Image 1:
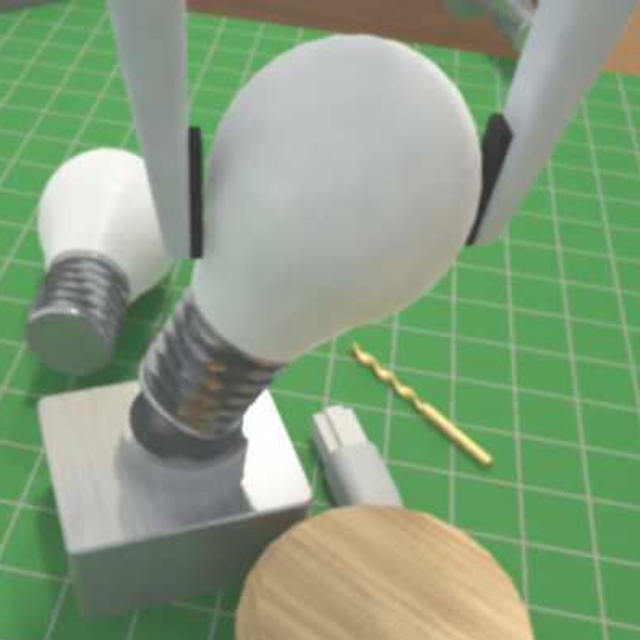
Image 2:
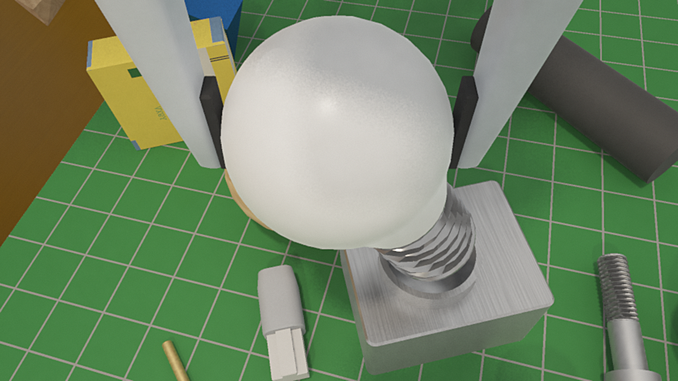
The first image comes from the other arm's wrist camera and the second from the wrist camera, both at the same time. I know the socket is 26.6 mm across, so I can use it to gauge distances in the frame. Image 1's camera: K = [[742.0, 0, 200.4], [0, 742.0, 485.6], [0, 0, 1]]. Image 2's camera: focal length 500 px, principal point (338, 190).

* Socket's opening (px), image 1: (186, 417)
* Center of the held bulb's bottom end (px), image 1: (188, 394)
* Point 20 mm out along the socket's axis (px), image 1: (189, 353)
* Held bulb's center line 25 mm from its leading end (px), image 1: (247, 315)
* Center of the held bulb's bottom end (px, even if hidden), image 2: (432, 239)
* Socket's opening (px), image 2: (430, 250)
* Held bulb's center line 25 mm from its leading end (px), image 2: (396, 200)
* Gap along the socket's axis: 7 mm
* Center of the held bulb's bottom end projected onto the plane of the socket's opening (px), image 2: (430, 251)
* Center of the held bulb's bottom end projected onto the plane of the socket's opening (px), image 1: (187, 416)
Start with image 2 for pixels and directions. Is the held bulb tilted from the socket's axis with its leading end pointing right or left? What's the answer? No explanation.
Right
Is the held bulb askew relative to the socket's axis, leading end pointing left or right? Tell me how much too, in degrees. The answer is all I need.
Right, 25°
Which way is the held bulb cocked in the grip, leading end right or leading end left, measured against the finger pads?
Right
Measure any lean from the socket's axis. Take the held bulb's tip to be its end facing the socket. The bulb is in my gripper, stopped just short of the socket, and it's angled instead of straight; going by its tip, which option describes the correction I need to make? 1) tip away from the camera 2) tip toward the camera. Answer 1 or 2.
2
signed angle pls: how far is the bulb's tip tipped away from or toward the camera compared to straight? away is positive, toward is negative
+10°
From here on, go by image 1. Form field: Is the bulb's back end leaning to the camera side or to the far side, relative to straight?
The back end leans 4° to the far side.
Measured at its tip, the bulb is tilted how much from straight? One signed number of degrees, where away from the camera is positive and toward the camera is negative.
-4°
